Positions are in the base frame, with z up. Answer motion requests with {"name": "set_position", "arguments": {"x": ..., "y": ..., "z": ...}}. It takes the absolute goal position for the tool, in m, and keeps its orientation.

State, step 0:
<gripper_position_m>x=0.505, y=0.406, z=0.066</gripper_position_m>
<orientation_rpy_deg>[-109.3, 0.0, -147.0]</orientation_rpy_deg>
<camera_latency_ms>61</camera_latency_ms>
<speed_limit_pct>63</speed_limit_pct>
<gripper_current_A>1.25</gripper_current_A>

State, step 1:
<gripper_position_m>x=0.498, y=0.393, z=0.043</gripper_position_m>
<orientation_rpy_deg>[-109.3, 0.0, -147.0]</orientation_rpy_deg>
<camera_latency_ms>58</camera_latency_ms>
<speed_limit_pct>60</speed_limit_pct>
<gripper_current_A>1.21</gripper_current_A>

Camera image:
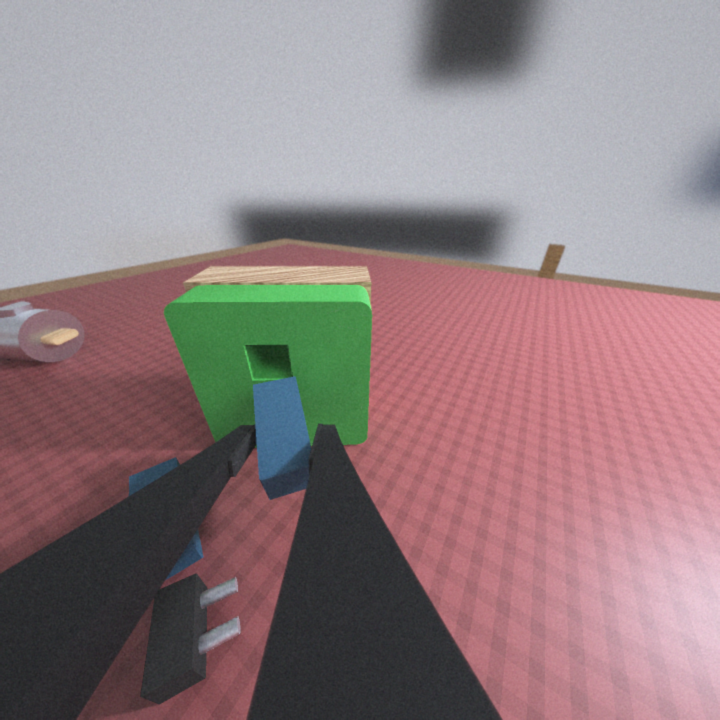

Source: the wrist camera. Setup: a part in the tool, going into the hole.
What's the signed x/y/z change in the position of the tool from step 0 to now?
x=-0.007, y=-0.013, z=-0.023
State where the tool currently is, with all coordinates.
x=0.498, y=0.393, z=0.043
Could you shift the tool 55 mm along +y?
{"name": "set_position", "arguments": {"x": 0.498, "y": 0.448, "z": 0.043}}
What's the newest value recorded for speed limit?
60%
